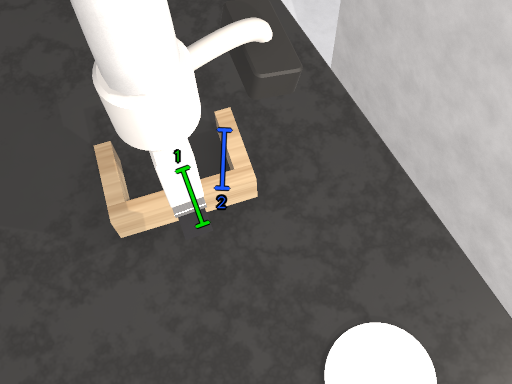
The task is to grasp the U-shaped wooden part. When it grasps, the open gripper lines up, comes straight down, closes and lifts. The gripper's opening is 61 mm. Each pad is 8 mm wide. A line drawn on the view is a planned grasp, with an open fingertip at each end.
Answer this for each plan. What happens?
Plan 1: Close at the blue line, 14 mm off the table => A finger hits the U-shaped wooden part on the way in.
